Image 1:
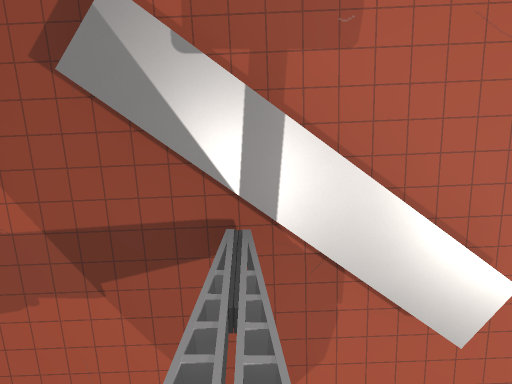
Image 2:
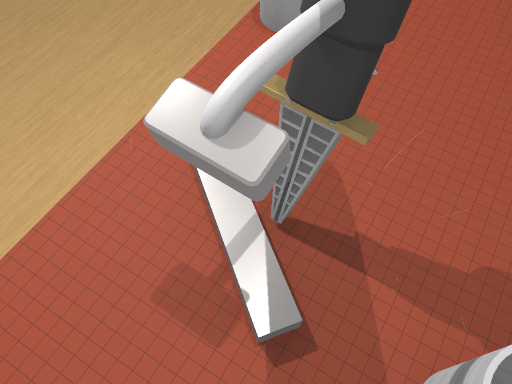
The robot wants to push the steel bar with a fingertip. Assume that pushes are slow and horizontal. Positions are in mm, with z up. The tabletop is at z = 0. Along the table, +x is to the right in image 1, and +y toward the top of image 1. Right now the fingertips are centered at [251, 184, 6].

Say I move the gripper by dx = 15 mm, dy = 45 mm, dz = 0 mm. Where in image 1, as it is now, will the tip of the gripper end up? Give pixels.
[274, 136]

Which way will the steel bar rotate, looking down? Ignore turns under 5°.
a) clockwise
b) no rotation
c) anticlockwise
a

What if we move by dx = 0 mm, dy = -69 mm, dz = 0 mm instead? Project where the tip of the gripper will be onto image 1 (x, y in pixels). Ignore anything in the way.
[240, 378]

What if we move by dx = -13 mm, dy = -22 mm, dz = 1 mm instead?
[209, 289]
